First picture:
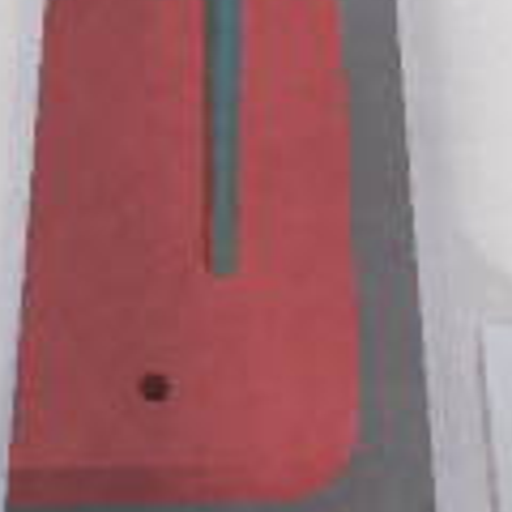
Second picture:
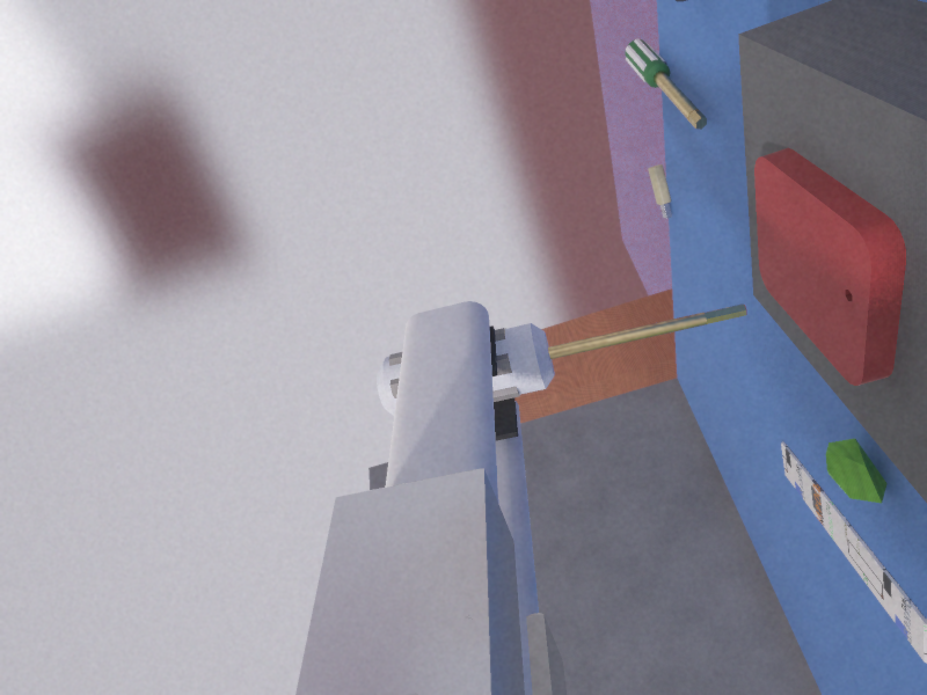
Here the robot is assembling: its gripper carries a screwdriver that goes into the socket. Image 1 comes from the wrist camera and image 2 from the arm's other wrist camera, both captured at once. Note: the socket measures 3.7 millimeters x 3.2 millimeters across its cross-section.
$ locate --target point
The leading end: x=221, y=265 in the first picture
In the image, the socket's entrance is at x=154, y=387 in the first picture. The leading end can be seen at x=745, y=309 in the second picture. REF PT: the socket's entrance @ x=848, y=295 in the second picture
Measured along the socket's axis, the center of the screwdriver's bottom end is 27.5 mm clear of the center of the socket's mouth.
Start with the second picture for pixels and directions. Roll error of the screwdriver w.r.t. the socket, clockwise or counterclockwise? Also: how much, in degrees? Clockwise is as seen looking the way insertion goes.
Unclear from this view: probably between 6° clockwise and 27° counterclockwise. I'd look again from closer, or from another side.

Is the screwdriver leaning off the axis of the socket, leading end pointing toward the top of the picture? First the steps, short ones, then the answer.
Leading end at x=745, y=309
50 mm back along its center line: x=552, y=352
If it were straight, that would be at x=555, y=366
The difference has a component of 14.4 px toward the top of the picture
At about 3.74 px/mm, that's 14.4 / 3.74 = 3.9 mm
Its tail end leans asin(3.9 / 50) = 4° that way, so its leading end points toward the bottom of the picture
So: no

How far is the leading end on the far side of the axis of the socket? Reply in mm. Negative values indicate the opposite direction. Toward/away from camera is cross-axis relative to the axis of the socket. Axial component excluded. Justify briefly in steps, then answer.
The second picture: leading end at x=745, y=309, socket at x=848, y=295
The first picture: leading end at x=221, y=265, socket at x=154, y=387
Let g be the gap along the axis, d the offset away from the second picture's camera, and s the offset downward in the second picture
s ≈ -4.3 mm
In the second picture it looks 22.3 mm out along the axis: 0.92 g + 0.4 d = 22.3
In the first picture it looks 7.5 mm across the axis (right is positive): -0.56 d - 0.83 s = 7.5
Solving: g = 27.3 mm, d = -7.0 mm
So: -7.0

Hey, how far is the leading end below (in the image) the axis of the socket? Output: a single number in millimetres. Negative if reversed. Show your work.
Leading end at x=745, y=309, socket at x=848, y=295
Gap along the axis ≈ 27.5 mm
Pushed straight in, it lands at x=855, y=276
Its miss has a component of 16.8 px toward the top of the picture
Scale that way ≈ 3.94 px/mm
Offset = 16.8 / 3.94 = 4.3 mm
So: -4.3

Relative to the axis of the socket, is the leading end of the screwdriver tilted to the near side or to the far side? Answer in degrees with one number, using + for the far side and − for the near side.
-2

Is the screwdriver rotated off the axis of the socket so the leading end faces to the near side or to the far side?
near side
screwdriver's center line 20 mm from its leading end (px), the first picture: x=221, y=130
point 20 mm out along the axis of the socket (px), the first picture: x=143, y=284
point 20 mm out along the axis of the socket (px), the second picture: x=770, y=318
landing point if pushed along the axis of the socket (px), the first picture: x=230, y=409
